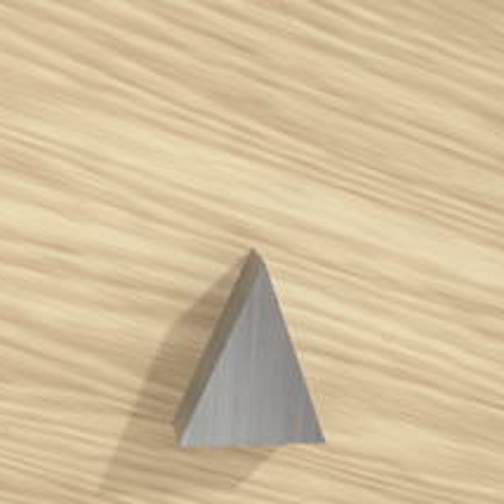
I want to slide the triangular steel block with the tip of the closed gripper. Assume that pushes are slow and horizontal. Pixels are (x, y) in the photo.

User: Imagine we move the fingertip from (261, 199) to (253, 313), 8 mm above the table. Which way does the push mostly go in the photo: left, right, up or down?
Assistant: down

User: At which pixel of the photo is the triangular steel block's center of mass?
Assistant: (250, 376)

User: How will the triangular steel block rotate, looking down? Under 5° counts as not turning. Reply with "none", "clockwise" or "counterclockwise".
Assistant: none
